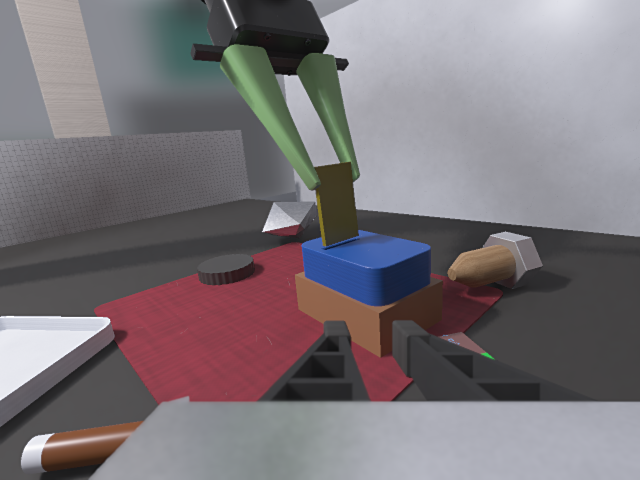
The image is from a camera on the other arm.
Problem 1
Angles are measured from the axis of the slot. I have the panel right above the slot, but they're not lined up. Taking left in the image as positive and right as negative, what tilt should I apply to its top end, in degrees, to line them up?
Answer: -3°
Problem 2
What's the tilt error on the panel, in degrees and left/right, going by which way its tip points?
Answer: 3° right
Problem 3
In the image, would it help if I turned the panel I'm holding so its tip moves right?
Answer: No
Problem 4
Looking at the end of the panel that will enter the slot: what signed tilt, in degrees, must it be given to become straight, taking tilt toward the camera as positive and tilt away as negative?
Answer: -3°
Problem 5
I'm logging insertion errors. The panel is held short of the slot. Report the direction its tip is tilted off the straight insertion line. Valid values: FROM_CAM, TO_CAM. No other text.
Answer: TO_CAM
